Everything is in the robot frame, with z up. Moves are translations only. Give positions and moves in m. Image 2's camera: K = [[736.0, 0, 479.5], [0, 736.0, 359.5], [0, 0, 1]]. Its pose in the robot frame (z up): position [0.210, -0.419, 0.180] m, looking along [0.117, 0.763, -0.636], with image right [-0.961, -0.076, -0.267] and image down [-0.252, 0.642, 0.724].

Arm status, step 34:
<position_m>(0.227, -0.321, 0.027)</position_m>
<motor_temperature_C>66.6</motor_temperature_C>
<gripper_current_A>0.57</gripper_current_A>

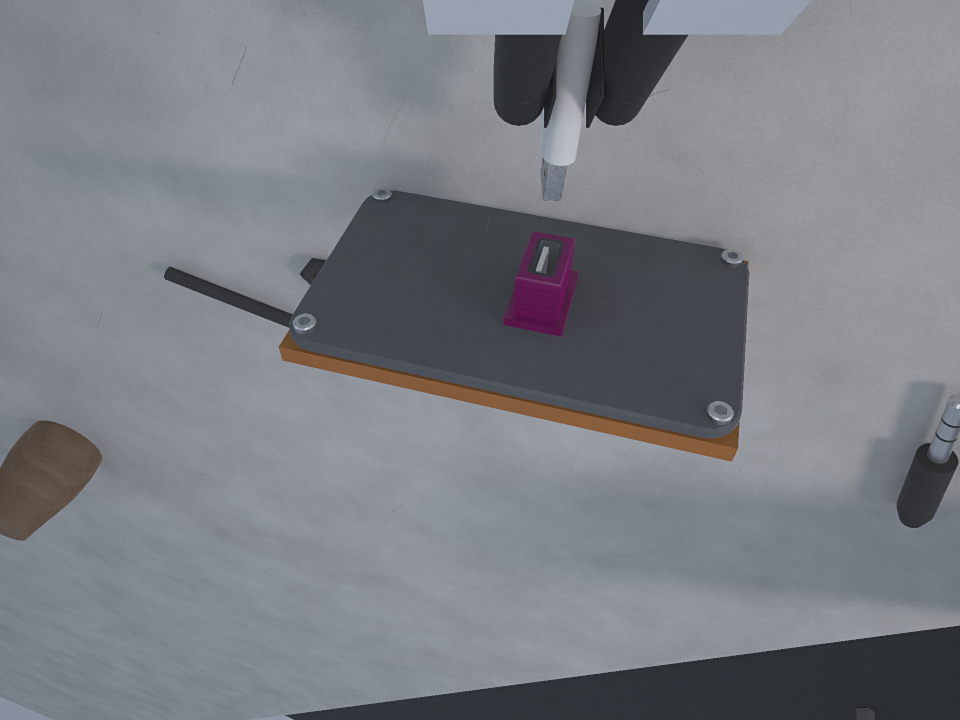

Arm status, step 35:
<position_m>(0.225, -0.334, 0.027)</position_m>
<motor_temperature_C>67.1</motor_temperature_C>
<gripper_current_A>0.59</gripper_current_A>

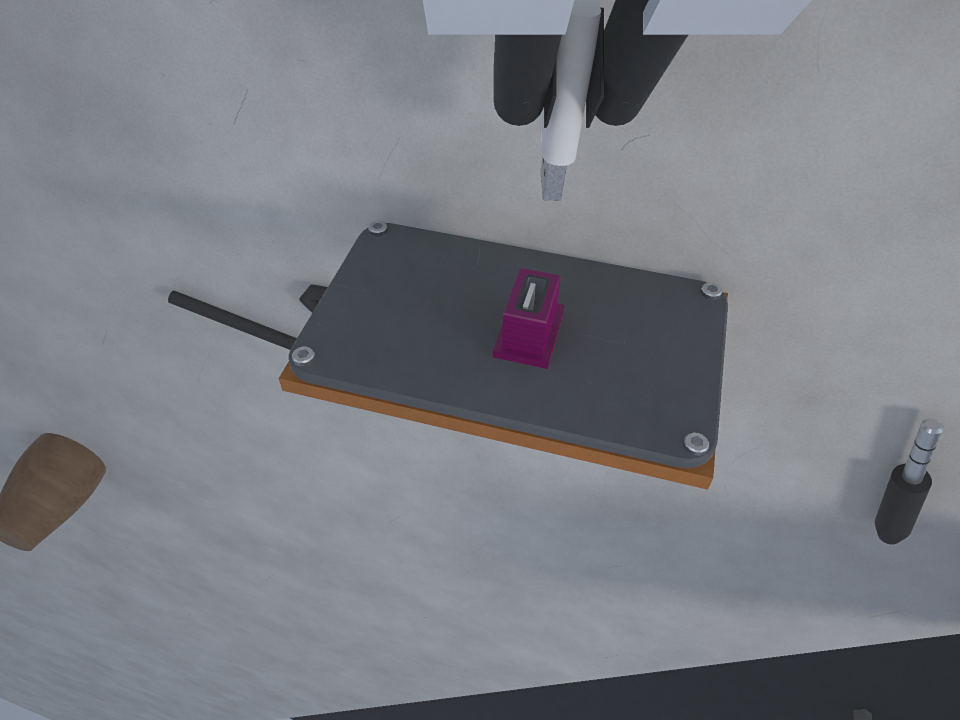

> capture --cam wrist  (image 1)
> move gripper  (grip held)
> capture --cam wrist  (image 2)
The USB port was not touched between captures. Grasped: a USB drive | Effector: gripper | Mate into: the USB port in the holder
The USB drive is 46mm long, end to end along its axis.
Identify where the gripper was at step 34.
(0.227, -0.321, 0.027)
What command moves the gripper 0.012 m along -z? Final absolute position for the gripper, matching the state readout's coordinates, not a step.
(0.225, -0.334, 0.015)
